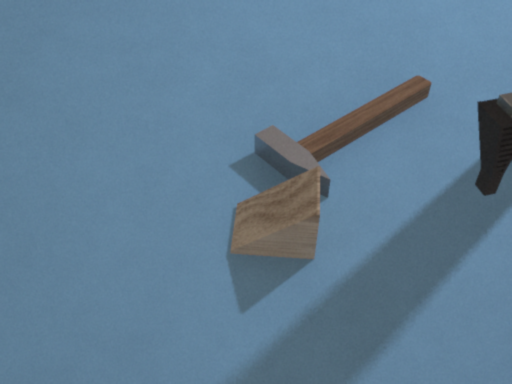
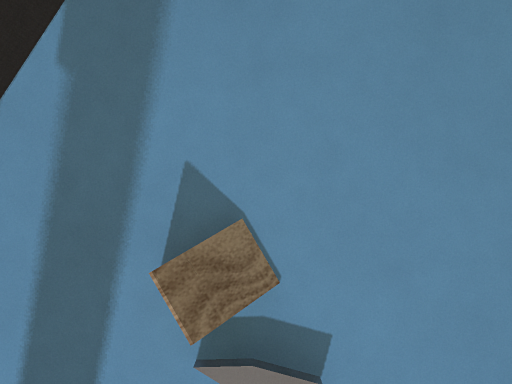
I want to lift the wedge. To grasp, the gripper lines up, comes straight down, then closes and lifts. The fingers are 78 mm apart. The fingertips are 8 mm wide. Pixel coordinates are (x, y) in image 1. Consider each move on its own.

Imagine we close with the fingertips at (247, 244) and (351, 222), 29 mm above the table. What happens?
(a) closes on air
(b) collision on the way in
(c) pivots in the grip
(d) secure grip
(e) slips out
e

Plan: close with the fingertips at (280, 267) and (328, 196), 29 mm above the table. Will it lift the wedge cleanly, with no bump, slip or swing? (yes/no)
no
